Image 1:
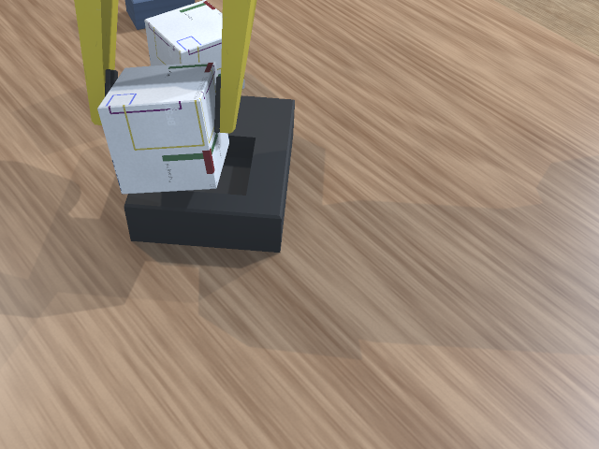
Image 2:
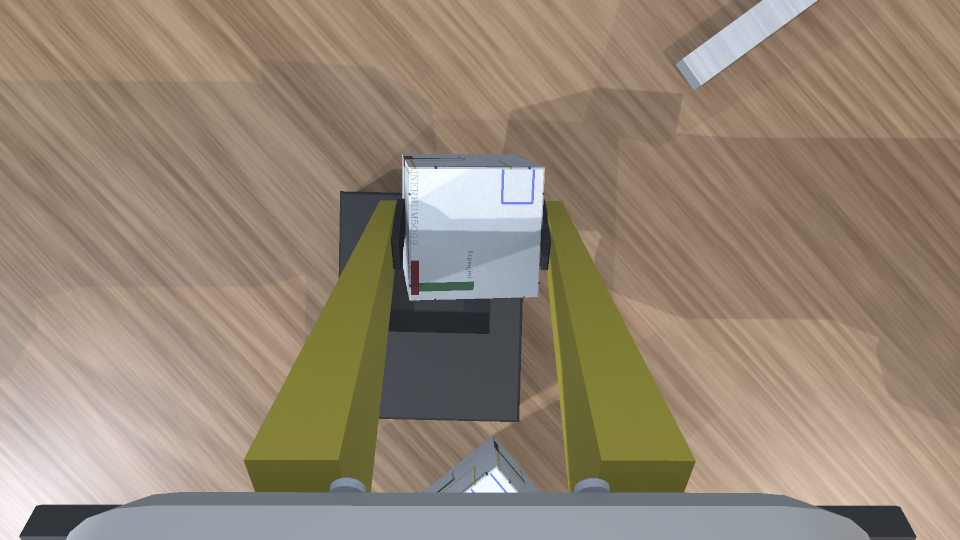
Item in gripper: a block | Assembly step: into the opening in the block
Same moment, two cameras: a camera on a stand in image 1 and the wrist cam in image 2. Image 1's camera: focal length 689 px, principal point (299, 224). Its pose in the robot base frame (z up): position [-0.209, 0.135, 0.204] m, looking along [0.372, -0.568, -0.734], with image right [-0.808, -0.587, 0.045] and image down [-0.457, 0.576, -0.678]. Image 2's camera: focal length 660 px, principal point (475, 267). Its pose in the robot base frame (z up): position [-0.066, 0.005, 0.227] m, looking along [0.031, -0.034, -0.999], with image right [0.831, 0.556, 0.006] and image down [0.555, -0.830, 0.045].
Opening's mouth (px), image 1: (208, 161)
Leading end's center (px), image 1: (178, 167)
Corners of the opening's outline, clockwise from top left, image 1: (173, 131), (255, 137), (246, 195), (156, 188)
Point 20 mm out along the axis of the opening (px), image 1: (205, 121)
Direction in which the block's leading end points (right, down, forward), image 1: [0.10, 0.82, 0.56]
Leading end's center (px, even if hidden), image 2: (459, 211)
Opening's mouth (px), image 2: (437, 279)
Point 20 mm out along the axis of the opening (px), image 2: (433, 283)
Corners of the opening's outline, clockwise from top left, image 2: (384, 223), (492, 226), (489, 334), (382, 331)
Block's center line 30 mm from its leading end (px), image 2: (475, 233)
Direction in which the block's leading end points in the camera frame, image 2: [-0.15, -0.26, 0.95]
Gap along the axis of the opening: 15.3 mm
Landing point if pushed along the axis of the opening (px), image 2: (460, 213)
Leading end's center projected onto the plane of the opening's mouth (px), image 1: (181, 198)
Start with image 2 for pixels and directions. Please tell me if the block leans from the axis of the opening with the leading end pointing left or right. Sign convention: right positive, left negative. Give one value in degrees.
-8.5
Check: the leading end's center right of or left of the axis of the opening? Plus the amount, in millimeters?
Right, 7.2 mm
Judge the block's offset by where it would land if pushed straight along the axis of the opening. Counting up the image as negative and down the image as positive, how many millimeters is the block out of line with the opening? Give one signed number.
-20.7 mm
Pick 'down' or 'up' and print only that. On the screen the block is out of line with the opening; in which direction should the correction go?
down
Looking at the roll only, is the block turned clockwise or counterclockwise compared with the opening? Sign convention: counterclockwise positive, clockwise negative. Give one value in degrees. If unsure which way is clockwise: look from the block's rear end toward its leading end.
1.3
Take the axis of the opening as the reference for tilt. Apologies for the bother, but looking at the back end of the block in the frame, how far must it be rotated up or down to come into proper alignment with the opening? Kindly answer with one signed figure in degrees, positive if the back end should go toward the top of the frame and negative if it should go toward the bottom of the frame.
+12.6°
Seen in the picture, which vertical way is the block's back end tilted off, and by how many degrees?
Down, 12.6°
